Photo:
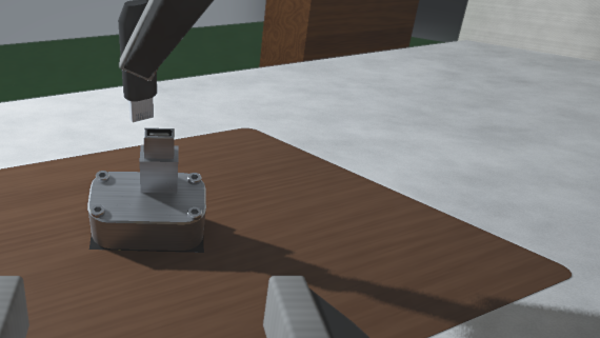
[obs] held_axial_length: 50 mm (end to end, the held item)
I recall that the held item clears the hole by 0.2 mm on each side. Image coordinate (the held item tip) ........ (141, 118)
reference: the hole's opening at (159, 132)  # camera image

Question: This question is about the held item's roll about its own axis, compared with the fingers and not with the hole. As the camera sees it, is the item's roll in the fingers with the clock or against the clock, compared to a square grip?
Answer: against the clock
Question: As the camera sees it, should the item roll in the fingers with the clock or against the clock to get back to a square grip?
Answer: with the clock
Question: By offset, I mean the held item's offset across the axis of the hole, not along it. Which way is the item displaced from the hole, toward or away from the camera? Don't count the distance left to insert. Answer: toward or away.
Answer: away
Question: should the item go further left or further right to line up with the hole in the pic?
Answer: further right
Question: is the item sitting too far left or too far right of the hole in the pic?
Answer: too far left
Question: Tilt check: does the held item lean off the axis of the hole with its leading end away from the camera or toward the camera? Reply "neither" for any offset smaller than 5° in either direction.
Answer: toward
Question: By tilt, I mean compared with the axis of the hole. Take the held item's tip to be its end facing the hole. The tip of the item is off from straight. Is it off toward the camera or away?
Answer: toward
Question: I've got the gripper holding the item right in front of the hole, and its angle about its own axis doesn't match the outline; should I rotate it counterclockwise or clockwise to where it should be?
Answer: Rotate it 26° clockwise.
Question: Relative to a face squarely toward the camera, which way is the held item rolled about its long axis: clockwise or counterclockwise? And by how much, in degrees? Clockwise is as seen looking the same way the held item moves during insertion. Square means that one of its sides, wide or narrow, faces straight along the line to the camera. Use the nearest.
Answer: counterclockwise, 21°
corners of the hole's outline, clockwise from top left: (146, 129), (171, 129), (171, 136), (146, 135)
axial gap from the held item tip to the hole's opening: 0.6 mm
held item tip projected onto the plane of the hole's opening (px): (141, 119)
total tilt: 10°
